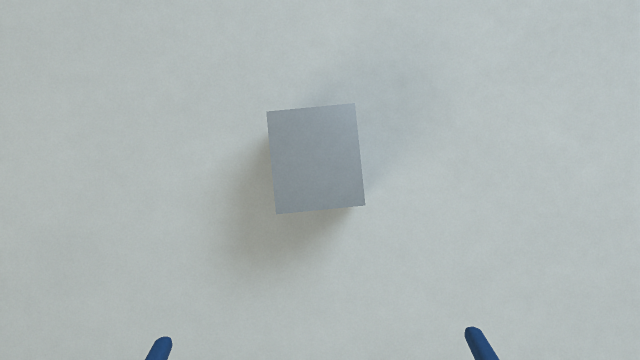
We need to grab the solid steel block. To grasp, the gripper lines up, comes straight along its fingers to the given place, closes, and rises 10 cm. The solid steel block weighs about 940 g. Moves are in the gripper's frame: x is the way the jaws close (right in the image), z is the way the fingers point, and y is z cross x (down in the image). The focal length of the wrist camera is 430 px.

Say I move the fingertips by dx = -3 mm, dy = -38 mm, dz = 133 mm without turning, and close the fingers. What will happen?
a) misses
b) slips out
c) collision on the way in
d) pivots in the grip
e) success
b

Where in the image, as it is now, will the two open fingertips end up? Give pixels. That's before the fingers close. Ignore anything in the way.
(229, 100) and (383, 97)

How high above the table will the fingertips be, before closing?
45 mm
